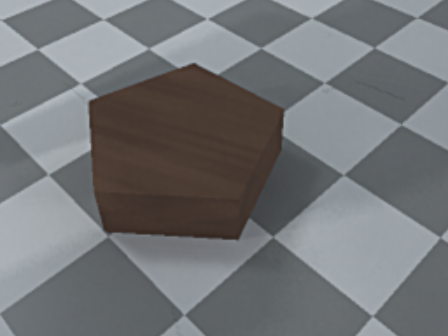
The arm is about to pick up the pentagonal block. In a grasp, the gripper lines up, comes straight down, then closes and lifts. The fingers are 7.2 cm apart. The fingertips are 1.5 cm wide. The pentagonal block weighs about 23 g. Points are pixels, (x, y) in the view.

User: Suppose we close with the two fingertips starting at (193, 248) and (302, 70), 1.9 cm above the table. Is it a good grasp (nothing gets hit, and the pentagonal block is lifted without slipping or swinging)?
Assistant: No.
